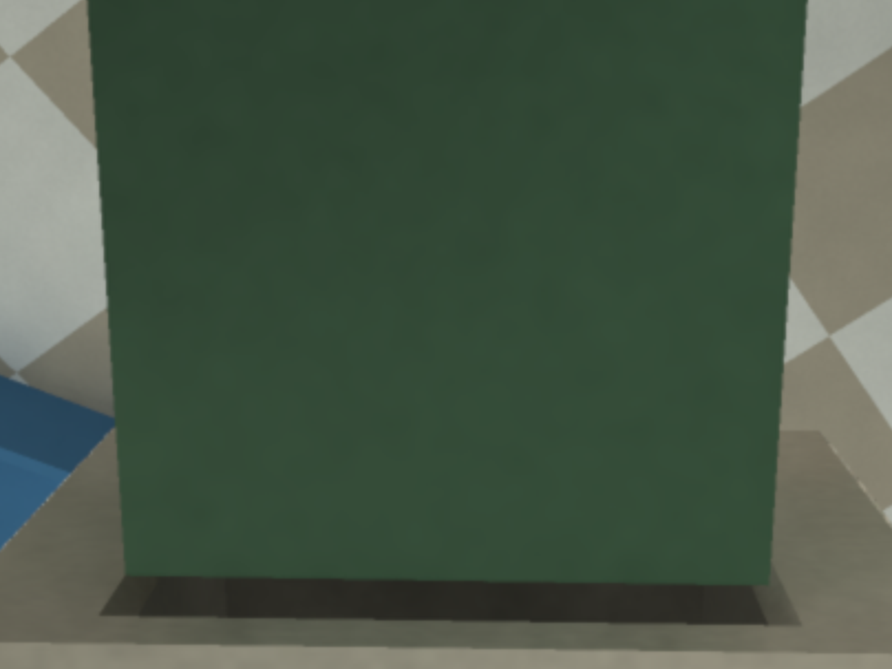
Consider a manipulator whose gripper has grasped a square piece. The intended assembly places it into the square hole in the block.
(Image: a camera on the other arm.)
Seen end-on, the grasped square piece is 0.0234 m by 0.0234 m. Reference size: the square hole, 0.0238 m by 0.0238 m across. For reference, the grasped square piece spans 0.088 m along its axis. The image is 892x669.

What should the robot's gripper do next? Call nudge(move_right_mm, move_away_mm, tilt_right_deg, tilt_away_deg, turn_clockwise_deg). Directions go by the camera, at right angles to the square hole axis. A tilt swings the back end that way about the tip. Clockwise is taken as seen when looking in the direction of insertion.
nudge(0.2, 0.1, 0, 0, 0)

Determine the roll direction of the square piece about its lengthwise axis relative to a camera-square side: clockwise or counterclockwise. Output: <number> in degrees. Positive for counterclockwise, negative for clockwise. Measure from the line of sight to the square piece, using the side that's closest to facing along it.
-1

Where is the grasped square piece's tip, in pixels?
(458, 503)

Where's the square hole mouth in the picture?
(461, 529)

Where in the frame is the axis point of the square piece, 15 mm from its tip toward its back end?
(458, 131)

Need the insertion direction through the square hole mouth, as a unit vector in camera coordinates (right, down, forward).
[-0.03, 0.93, 0.37]

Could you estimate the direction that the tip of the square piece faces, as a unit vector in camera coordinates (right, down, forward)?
[-0.03, 0.93, 0.37]

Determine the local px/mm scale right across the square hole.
23.5

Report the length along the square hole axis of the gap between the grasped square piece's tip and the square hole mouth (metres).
0.0011 m

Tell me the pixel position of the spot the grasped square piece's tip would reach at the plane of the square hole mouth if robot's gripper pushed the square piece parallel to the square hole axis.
(458, 529)
